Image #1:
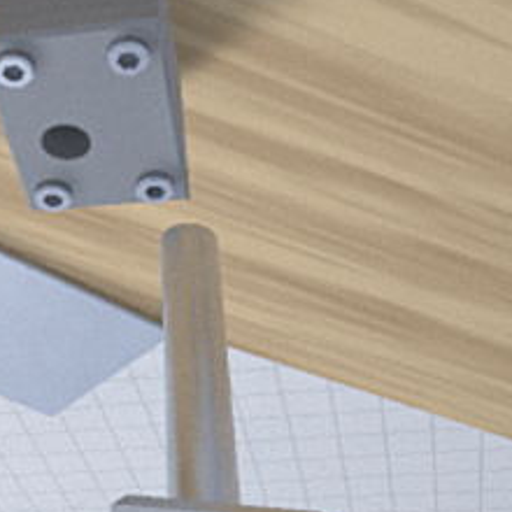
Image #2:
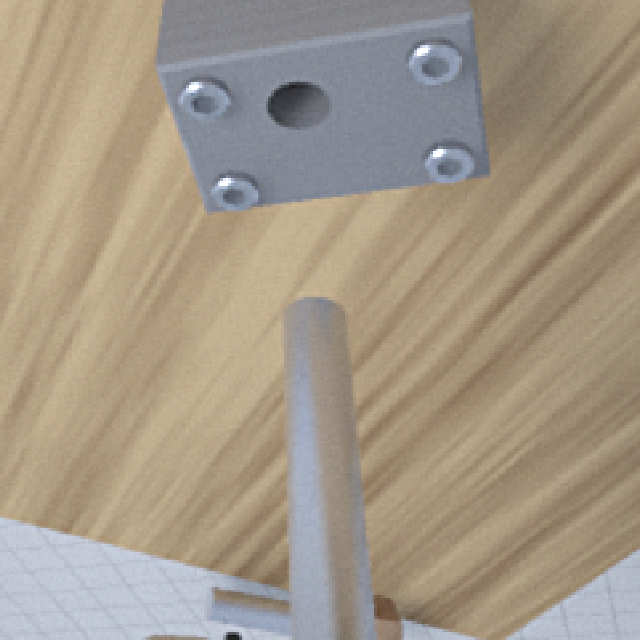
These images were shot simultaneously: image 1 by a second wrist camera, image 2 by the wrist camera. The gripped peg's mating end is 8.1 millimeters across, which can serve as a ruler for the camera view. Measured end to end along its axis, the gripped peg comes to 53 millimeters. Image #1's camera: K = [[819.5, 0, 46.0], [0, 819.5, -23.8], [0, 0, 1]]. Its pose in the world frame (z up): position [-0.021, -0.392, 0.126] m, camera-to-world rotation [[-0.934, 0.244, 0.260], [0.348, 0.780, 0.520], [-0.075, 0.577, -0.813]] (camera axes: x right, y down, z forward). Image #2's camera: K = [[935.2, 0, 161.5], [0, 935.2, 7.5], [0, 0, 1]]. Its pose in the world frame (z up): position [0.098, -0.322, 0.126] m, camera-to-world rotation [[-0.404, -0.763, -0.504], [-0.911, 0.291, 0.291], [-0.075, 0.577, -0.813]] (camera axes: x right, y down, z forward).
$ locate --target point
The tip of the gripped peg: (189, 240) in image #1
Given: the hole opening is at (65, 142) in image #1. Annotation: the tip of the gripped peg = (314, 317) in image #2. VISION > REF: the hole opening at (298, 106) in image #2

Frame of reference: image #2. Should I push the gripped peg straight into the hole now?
No. Shift the gripped peg 19.0 mm towards the camera. Then guide it straight in.
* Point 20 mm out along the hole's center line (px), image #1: (58, 243)
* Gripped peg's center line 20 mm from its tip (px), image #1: (196, 375)
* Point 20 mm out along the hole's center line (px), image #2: (306, 220)
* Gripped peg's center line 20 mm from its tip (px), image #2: (323, 468)
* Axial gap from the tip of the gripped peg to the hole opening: 19.3 mm
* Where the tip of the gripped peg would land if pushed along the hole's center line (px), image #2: (306, 205)
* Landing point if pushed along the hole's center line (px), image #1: (181, 142)
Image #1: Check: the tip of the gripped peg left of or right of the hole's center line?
Right
